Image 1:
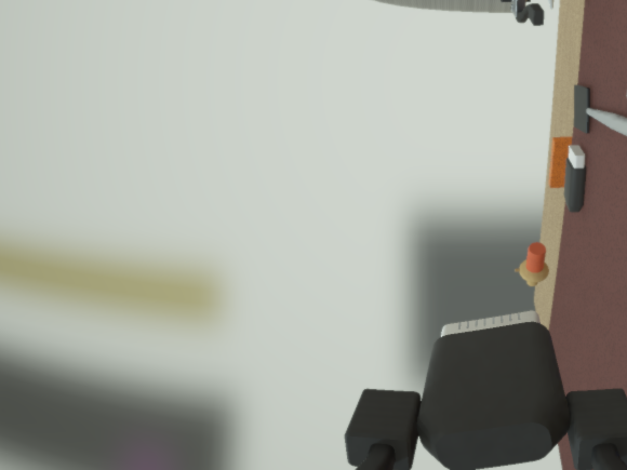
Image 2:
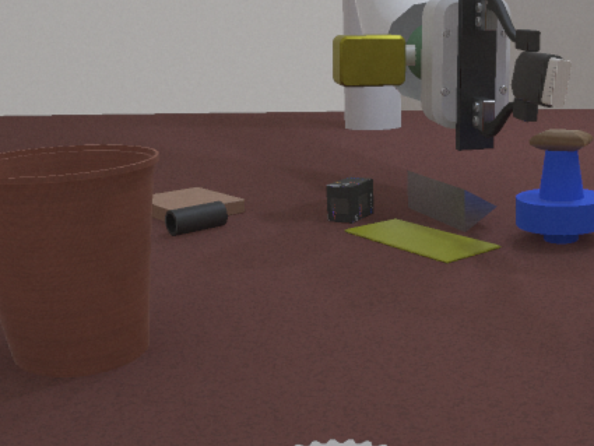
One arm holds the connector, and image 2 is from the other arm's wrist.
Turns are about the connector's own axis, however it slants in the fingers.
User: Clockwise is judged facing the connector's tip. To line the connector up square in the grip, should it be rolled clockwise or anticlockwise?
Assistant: Anticlockwise
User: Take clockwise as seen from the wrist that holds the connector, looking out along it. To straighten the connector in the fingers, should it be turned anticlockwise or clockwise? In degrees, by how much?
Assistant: 10° clockwise
